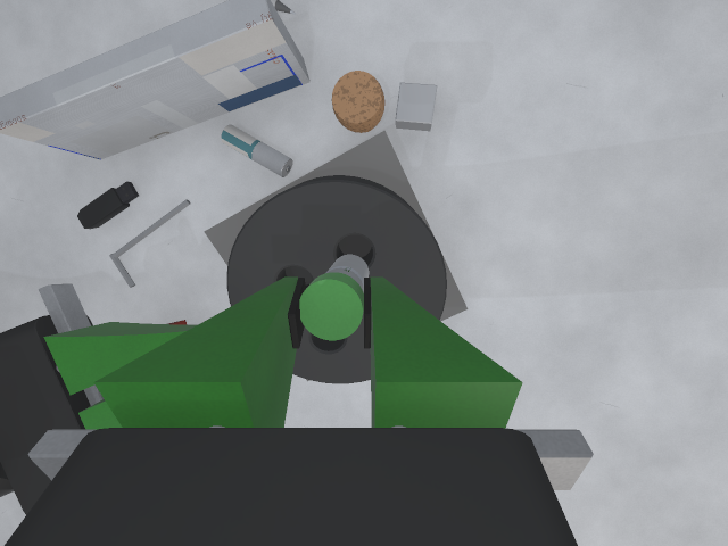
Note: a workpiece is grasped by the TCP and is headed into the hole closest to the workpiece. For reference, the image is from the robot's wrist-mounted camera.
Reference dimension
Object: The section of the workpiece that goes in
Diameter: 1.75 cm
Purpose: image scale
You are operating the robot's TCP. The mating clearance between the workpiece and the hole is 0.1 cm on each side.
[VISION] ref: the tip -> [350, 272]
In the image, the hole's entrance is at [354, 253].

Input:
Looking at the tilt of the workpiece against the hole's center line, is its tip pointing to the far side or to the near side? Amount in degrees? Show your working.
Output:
Tip at [350, 272]
50 mm back along its center line: [331, 308]
If it were straight, that would be at [344, 321]
The difference has a component of 11.4 px to the near side
At about 2.72 px/mm, that's 11.4 / 2.72 = 4.2 mm
Its rear end leans asin(4.2 / 50) = 5° that way, so its tip points to the far side
So: 5 deg to the far side
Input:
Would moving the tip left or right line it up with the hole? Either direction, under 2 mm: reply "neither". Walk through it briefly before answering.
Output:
Tip at [350, 272], hole at [354, 253]
Gap along the axis ≈ 19.1 mm
Pushed straight in, it lands at [351, 260]
Its miss has a component of 1.9 px left
Scale that way ≈ 1.91 px/mm
Offset = 1.9 / 1.91 = 1.0 mm
So: neither
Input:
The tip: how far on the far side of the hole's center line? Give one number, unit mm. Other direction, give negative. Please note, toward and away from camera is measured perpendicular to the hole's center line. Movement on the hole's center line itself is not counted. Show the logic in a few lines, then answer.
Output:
Tip at [350, 272], hole at [354, 253]
Gap along the axis ≈ 19.1 mm
Pushed straight in, it lands at [351, 260]
Its miss has a component of 6.7 px to the far side
Scale that way ≈ 1.83 px/mm
Offset = 6.7 / 1.83 = 3.7 mm
So: 3.7
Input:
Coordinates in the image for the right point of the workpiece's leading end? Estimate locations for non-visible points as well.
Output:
[367, 274]
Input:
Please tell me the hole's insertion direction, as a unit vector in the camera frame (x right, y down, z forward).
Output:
[0.00, -0.33, 0.94]
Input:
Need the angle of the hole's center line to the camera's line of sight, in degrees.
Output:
16
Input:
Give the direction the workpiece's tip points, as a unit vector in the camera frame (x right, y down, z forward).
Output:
[0.09, -0.24, 0.97]
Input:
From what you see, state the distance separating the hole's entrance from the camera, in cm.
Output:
17.7 cm
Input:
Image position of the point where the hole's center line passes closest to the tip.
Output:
[353, 265]
